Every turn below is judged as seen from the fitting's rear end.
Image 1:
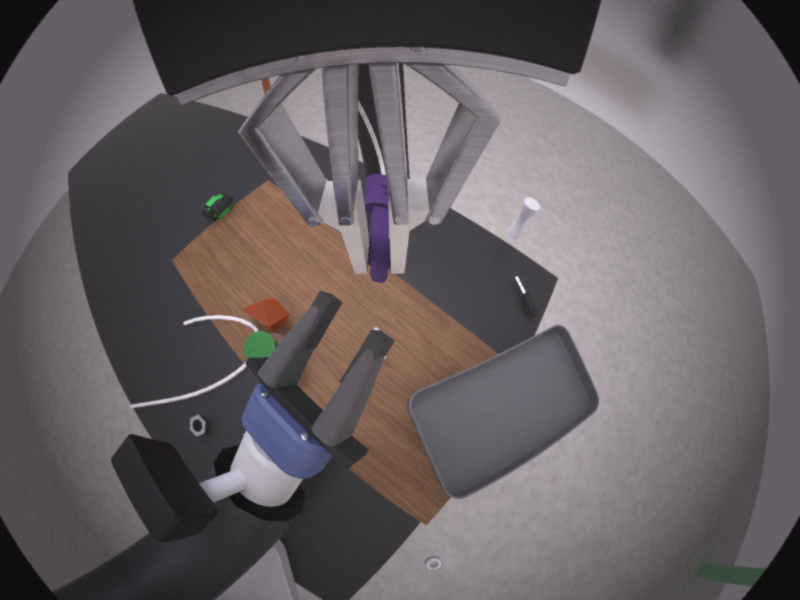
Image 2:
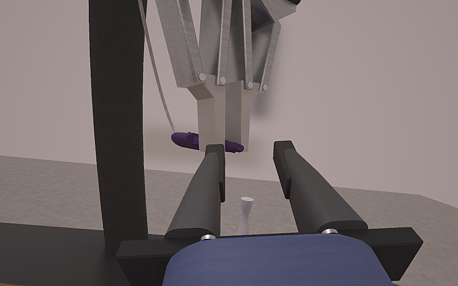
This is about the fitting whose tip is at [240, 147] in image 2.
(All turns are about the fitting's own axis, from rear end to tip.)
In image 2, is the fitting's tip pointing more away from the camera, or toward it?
Toward

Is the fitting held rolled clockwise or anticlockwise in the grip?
Anticlockwise

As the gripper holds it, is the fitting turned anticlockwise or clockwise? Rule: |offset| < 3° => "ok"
Anticlockwise
